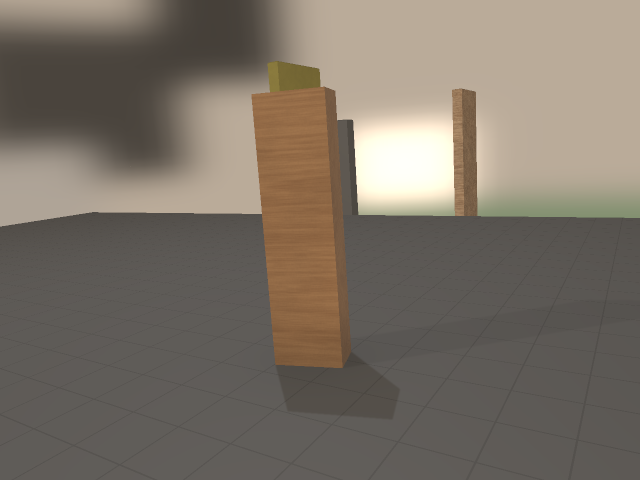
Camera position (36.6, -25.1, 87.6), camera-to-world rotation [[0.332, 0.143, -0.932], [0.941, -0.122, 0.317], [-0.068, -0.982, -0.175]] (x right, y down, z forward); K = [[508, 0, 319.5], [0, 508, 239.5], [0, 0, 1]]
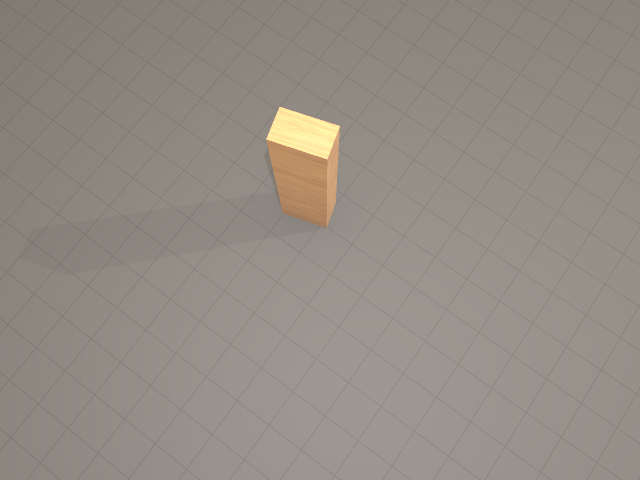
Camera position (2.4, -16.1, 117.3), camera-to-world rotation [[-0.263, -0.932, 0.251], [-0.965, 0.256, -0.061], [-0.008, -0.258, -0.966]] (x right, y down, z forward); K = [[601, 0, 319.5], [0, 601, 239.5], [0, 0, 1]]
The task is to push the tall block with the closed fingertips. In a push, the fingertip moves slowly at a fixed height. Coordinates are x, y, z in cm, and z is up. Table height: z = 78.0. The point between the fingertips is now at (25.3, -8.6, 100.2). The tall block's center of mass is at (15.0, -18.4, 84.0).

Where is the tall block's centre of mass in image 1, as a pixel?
(304, 231)
